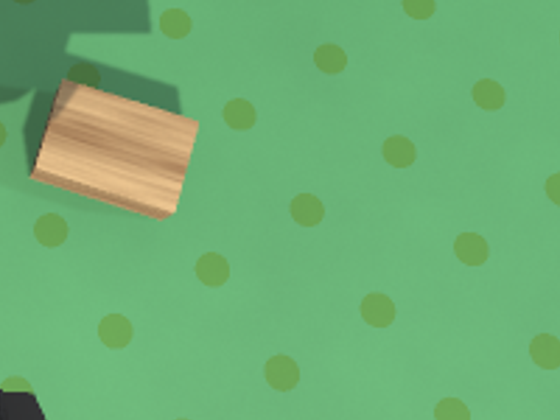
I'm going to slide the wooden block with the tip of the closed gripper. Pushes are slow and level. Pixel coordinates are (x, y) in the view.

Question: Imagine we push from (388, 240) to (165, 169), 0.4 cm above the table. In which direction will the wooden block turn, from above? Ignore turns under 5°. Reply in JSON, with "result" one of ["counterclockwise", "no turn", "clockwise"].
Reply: {"result": "no turn"}
